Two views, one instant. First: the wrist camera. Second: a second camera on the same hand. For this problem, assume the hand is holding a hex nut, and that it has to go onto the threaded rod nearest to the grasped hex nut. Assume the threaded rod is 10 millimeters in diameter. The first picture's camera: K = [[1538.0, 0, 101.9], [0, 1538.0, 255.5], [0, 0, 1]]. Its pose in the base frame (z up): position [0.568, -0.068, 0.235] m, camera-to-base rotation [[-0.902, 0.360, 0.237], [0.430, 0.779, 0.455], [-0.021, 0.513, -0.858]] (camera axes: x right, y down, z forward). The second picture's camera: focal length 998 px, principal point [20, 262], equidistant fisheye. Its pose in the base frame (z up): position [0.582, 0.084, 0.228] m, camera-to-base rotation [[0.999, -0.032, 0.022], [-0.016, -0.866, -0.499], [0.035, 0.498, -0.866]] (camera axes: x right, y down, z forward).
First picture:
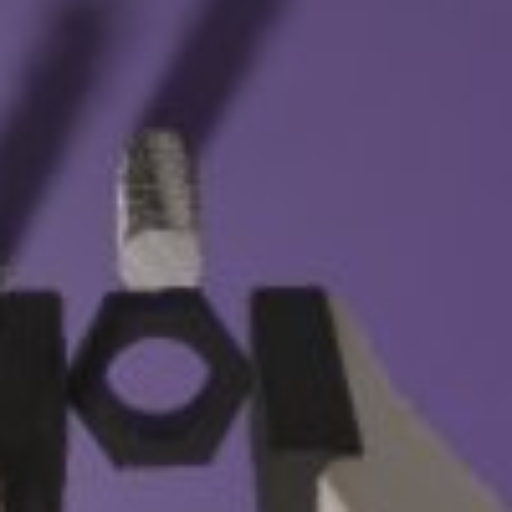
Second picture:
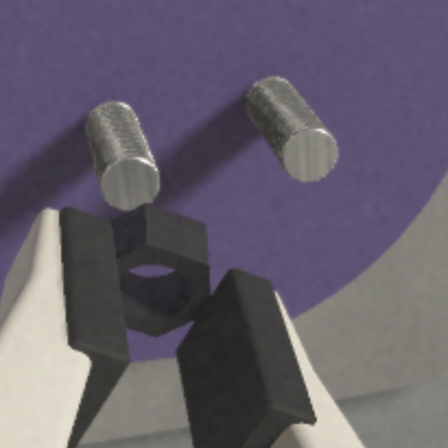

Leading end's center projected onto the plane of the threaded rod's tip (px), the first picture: [155, 261]
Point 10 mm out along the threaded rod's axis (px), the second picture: [139, 213]
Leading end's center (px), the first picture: [156, 362]
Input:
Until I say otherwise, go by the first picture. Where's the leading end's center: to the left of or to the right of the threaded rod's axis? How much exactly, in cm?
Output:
Left, 0.1 cm
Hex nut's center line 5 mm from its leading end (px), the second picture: [151, 274]
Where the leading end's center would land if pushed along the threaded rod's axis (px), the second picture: [132, 188]
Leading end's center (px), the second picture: [151, 249]
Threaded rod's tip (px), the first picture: [159, 264]
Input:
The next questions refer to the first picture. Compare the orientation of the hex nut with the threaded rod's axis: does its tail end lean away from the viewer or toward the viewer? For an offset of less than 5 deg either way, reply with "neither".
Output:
Toward
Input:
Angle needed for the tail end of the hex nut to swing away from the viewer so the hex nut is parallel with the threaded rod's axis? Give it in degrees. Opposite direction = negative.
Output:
16
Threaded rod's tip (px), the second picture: [130, 184]
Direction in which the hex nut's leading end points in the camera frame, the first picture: [0.02, -0.25, 0.97]
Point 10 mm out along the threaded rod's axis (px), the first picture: [161, 312]
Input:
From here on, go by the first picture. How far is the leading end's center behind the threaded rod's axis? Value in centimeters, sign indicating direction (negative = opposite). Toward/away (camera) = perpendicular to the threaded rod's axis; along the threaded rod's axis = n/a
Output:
0.0
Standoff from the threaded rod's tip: 2.0 cm
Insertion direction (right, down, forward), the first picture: [0.02, -0.51, 0.86]
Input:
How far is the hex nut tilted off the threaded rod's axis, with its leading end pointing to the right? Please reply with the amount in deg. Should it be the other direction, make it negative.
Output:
-1
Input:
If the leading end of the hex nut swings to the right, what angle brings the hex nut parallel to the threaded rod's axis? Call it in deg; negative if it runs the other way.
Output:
1
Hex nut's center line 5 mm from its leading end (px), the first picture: [157, 378]
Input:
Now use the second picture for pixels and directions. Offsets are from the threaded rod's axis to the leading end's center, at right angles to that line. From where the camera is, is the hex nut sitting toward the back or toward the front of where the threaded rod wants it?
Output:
back
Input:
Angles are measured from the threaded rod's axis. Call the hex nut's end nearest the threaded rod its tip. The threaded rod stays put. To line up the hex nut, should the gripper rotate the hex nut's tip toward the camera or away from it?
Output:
Rotate the tip 12° away from the camera.
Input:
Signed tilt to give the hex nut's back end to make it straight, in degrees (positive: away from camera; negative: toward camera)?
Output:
-12°
